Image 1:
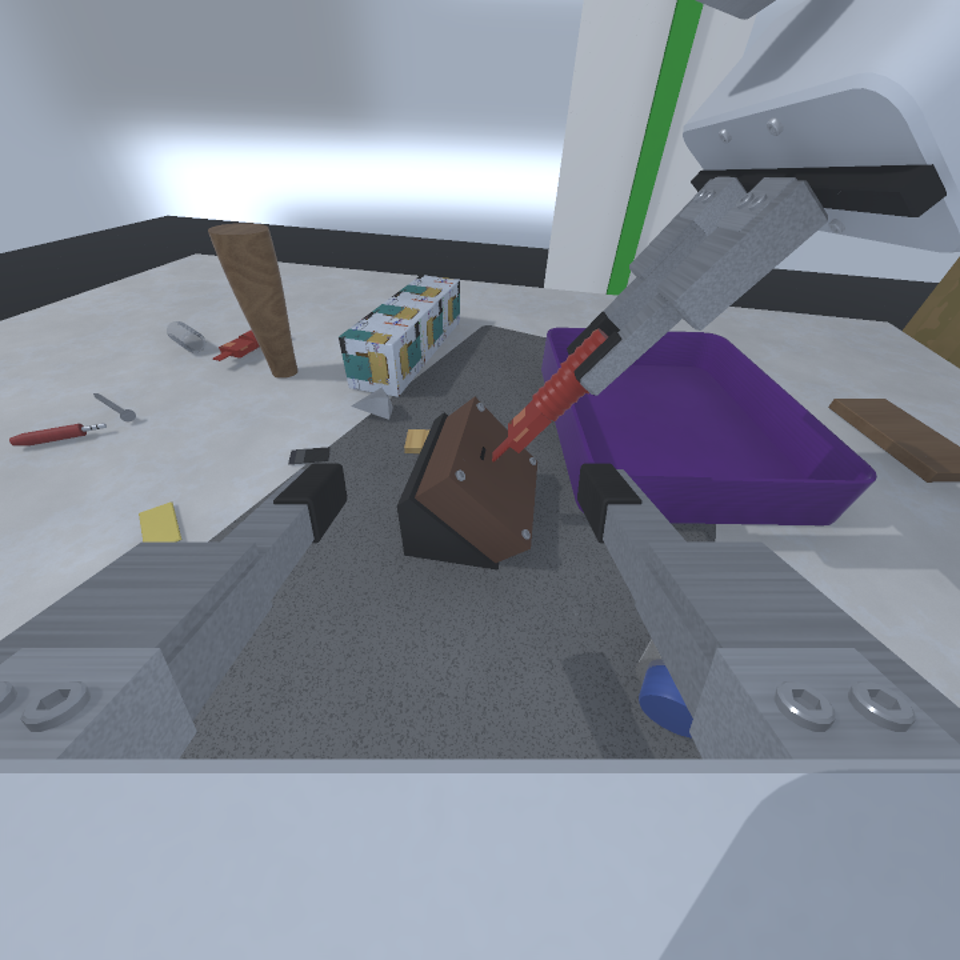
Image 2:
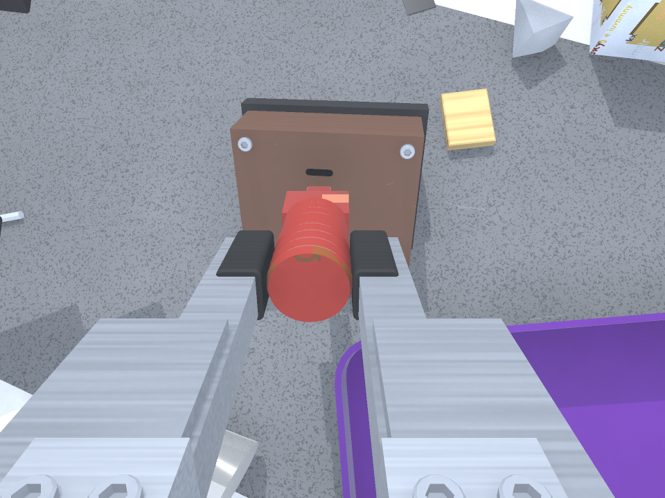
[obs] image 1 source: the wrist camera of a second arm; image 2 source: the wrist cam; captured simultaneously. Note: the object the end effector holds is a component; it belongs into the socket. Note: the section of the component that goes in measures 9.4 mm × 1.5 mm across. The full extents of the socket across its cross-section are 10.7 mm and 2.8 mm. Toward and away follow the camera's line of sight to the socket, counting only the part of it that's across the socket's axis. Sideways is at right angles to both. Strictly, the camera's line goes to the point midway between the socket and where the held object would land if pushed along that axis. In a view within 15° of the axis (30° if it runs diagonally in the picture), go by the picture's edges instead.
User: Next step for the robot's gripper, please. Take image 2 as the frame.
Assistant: Tilt the component's tail end 4° left and 11° away from the camera, pivoting on its tip. Shift the component 0.19 cm left and 0.49 cm towards the camera. Then slide it straight in.

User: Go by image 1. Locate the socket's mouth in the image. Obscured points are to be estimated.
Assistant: (483, 453)

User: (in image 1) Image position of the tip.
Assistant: (493, 457)

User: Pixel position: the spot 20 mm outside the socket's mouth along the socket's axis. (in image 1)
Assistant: (511, 435)

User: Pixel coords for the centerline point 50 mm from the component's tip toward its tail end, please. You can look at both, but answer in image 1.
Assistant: (561, 391)

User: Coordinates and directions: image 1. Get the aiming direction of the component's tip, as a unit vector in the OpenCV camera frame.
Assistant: [-0.63, 0.59, 0.51]

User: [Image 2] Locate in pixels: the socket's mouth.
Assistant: (319, 172)

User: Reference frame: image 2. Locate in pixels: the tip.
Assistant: (319, 188)

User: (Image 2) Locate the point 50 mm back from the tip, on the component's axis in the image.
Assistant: (314, 237)

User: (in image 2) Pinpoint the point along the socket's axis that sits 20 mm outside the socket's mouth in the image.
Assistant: (310, 195)

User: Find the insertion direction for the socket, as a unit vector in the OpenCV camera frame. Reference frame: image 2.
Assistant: [0.12, -0.54, 0.83]

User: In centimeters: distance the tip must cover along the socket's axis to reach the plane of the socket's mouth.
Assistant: 0.28 cm

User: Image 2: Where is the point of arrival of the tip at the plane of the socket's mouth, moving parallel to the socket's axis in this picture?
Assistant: (320, 185)

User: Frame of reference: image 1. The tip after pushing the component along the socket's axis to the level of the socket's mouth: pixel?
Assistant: (489, 459)

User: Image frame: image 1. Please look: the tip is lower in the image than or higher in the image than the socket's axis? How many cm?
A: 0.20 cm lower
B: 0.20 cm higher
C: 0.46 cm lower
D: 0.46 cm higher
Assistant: C

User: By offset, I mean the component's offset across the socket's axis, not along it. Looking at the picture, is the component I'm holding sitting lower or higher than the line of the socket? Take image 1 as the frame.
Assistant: lower
